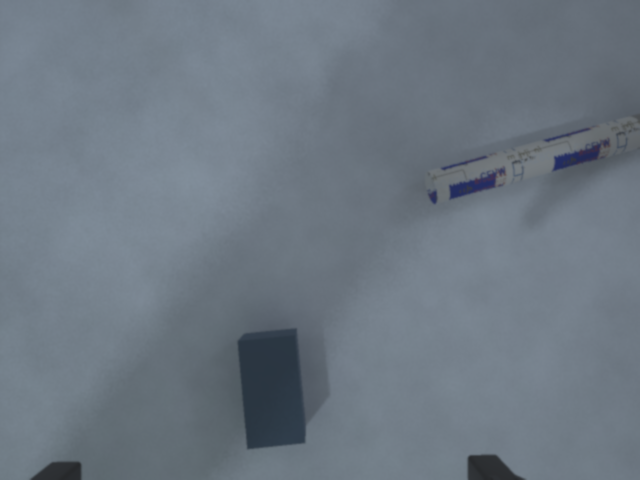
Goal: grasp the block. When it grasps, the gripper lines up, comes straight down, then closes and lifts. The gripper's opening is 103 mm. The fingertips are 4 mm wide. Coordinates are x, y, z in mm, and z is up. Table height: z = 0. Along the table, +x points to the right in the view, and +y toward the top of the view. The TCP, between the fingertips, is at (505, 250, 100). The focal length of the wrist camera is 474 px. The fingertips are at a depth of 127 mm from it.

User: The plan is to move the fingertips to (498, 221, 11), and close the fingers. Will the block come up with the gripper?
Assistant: No
